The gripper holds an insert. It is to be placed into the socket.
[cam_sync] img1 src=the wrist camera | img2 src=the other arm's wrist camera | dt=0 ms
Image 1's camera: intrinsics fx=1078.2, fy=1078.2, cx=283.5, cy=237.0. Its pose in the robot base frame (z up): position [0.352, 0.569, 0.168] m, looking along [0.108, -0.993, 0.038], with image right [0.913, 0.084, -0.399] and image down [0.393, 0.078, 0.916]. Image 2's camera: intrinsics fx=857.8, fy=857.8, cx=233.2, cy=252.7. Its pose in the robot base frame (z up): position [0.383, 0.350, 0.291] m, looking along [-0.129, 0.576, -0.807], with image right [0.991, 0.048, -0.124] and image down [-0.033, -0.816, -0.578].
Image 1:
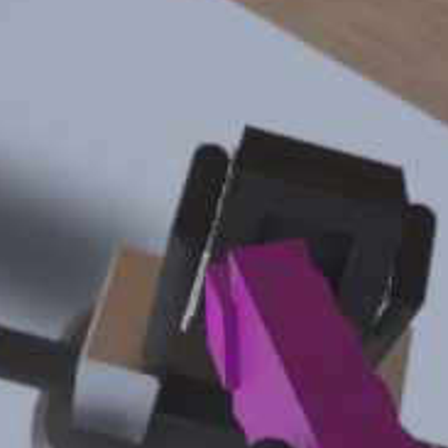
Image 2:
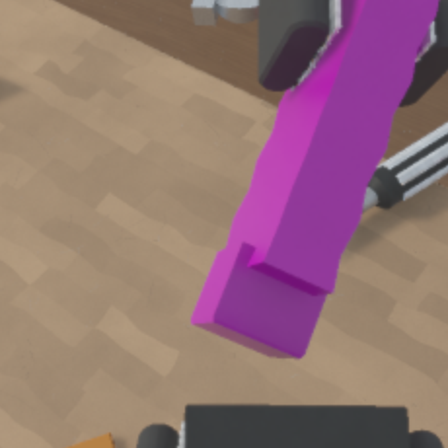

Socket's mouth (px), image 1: (298,270)
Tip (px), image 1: (251,295)
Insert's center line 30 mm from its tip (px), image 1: (312,428)
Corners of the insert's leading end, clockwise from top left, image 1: (206,265), (295,251), (294,324), (209,339)
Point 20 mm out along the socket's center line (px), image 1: (293,326)
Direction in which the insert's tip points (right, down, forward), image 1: [-0.28, -0.51, 0.82]
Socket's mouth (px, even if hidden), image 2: (287,416)
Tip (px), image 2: (243,340)
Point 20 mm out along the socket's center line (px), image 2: (286,280)
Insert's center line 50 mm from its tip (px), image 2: (359,40)
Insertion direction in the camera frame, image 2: [-0.01, 0.96, -0.29]
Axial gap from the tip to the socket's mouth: 10.6 mm
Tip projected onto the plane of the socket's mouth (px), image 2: (243,415)
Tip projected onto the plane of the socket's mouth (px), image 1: (256,268)

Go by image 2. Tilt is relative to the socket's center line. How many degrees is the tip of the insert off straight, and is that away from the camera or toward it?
4°, away from the camera

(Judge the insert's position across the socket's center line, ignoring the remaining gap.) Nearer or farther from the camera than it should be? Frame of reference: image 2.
nearer

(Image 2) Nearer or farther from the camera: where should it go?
farther

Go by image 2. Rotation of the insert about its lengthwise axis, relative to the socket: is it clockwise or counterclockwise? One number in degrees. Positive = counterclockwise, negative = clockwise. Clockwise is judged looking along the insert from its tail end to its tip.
+16

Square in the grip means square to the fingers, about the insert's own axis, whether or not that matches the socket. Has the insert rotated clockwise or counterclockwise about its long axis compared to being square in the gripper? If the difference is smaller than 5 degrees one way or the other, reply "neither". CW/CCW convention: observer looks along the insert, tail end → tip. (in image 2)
neither

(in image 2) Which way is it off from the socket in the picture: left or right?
Left

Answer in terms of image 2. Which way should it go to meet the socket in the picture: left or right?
Right

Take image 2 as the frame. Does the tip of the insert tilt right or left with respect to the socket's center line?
Left
